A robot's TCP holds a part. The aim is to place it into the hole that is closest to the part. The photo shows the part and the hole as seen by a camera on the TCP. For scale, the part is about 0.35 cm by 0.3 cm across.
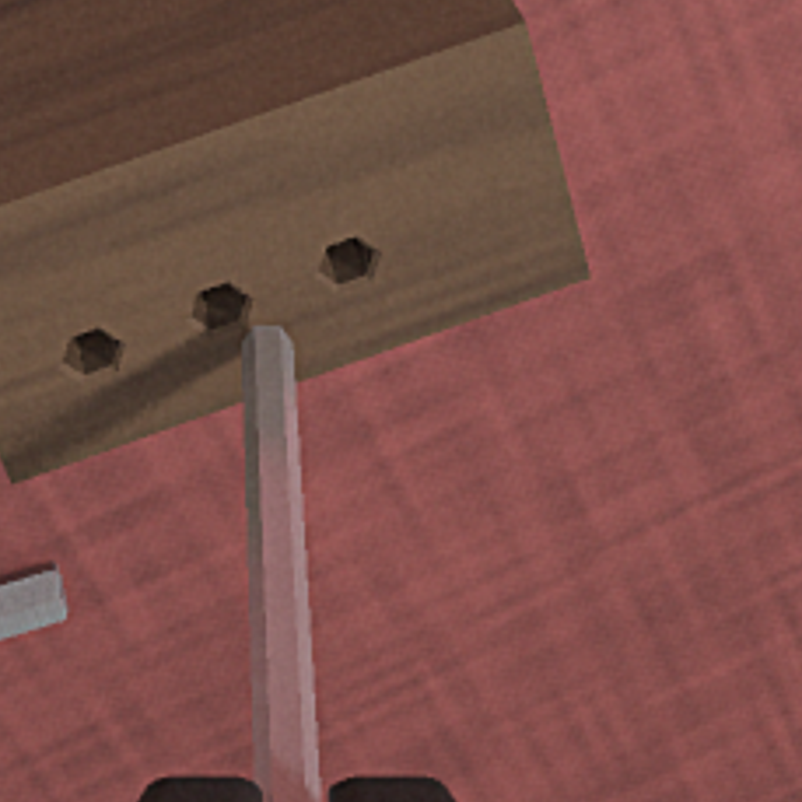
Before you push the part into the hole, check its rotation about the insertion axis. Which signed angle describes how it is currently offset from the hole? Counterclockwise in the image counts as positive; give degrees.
-15.8°
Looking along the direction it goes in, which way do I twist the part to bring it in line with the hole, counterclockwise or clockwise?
Twist it 15.8° counterclockwise.
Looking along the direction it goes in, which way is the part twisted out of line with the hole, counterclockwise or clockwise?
It's twisted 15.8° clockwise out of line.
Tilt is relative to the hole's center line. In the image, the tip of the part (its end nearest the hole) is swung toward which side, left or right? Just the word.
right
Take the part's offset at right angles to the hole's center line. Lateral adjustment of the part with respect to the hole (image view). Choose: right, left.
Left
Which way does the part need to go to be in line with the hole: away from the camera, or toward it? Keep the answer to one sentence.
It needs to go toward the camera.
